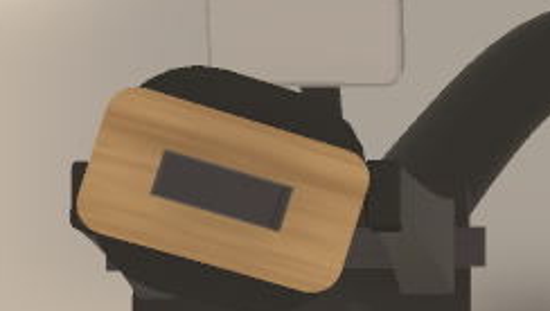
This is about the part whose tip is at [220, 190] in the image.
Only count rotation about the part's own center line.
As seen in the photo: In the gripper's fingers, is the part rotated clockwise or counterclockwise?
Clockwise

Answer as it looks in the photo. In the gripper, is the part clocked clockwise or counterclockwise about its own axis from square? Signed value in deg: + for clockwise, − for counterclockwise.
18

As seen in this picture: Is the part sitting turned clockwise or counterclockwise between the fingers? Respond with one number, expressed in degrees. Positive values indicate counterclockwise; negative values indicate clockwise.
-18
